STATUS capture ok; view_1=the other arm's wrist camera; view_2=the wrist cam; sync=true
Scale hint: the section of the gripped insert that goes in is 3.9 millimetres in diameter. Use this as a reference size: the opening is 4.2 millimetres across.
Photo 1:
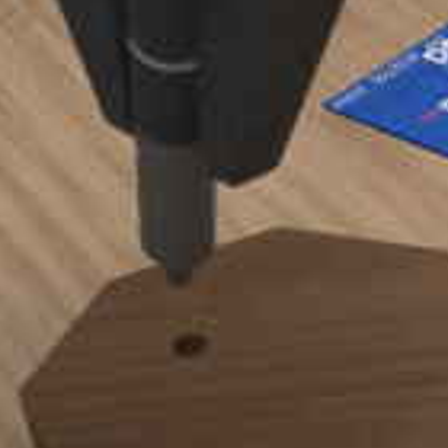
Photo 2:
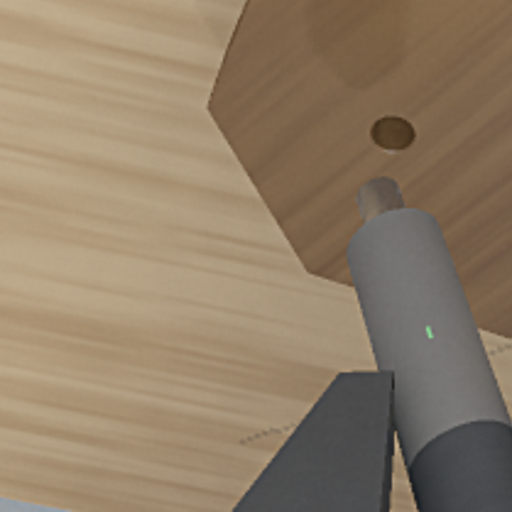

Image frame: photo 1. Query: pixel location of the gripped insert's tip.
(178, 273)
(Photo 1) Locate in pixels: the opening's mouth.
(188, 344)
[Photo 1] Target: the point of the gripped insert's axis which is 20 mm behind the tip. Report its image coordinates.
(175, 153)
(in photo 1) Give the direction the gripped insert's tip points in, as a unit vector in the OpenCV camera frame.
[-0.14, 0.48, 0.87]
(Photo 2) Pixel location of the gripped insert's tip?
(377, 192)
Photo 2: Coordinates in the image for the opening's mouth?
(392, 134)
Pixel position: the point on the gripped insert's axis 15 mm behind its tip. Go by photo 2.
(423, 333)
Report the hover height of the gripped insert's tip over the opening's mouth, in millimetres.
9.1 mm
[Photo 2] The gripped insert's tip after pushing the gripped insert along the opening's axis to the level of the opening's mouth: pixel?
(386, 125)
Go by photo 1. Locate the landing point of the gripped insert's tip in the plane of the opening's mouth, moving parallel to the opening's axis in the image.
(192, 338)
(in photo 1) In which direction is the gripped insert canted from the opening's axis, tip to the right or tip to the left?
left
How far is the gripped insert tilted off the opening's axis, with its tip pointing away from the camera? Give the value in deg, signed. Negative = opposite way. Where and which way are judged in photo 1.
19
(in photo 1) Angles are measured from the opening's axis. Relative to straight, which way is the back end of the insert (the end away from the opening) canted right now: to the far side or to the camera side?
Camera side
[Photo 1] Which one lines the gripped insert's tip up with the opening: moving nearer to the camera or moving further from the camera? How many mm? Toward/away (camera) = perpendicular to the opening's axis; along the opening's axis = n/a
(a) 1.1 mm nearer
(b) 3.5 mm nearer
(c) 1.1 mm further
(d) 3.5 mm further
a
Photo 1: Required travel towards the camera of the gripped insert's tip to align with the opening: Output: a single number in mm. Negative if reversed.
1.1
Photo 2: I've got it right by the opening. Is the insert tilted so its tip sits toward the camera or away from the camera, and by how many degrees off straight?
Tip toward the camera, 3°
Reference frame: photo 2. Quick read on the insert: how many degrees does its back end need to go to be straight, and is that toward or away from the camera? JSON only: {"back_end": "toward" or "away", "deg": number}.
{"back_end": "toward", "deg": 3}
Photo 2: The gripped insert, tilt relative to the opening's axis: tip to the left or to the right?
left
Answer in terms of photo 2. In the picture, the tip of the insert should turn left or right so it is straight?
right
